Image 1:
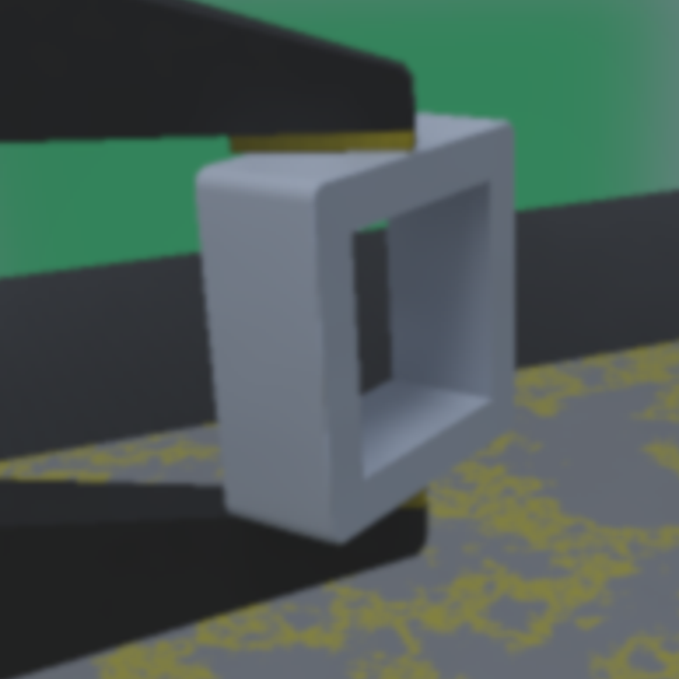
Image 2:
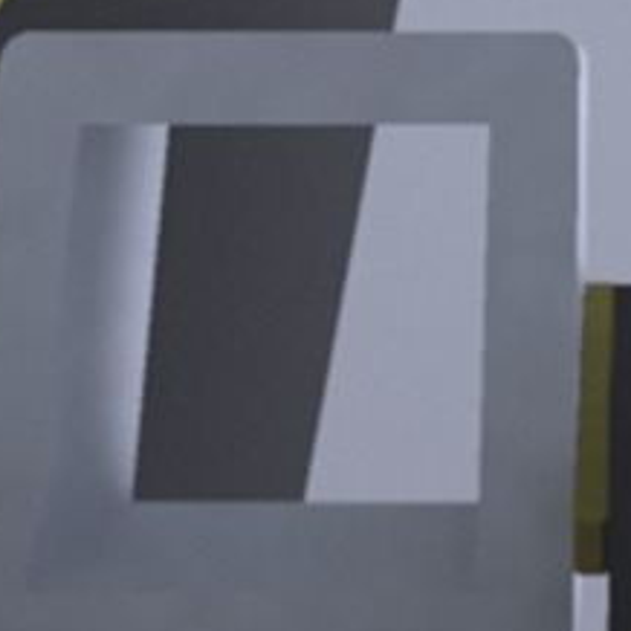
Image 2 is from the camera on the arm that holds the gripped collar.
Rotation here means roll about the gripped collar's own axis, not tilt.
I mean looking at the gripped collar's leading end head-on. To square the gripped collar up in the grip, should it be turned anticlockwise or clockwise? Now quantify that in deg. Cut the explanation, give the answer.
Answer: 0 degrees

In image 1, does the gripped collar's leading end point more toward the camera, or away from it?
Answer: Toward
